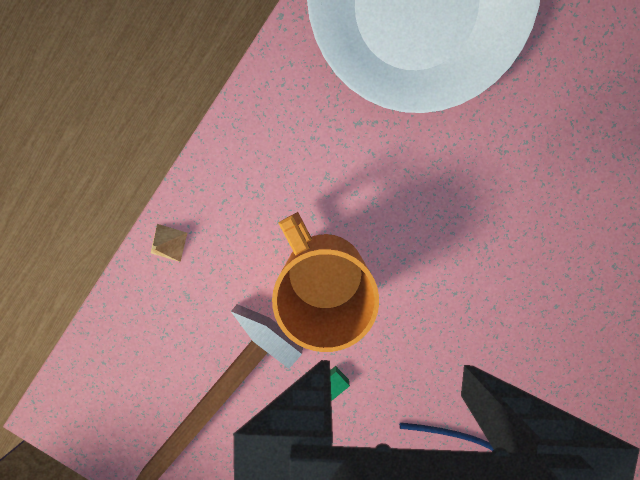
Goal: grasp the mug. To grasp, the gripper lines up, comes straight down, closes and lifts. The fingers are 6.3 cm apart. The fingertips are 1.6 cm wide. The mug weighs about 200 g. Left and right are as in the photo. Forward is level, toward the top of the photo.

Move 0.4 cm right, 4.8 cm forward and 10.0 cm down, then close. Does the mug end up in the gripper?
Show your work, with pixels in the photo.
Open fingertips: (332, 242) and (414, 245)
Their height above the table: 6.3 cm
Way in: a finger hits the mug at (326, 254).
Answer: No.

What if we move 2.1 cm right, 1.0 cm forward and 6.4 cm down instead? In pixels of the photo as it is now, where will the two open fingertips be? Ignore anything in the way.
(359, 306) and (453, 309)

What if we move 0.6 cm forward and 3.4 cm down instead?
(328, 331) and (436, 335)

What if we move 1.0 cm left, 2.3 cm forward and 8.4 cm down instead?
(314, 280) and (400, 282)

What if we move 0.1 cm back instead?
(329, 377) and (462, 381)
